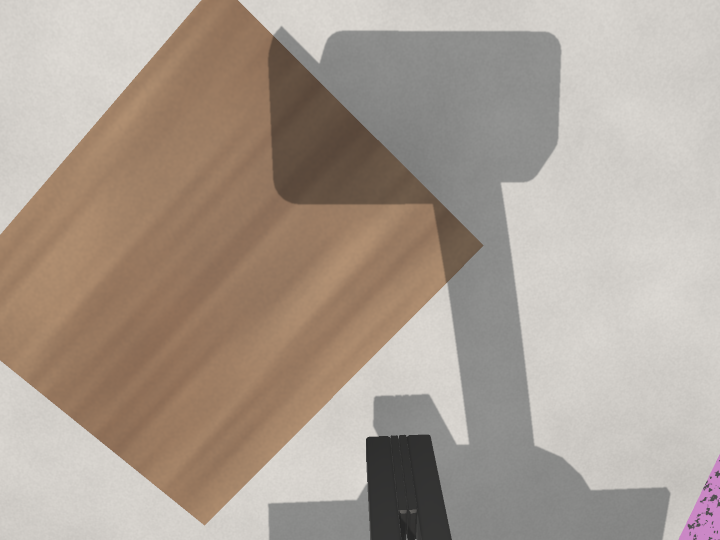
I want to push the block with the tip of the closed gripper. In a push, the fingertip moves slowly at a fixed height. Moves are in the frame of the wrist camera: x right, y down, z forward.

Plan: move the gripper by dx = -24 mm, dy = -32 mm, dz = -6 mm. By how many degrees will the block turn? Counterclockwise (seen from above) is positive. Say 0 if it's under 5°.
0

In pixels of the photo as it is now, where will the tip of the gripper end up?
(297, 319)
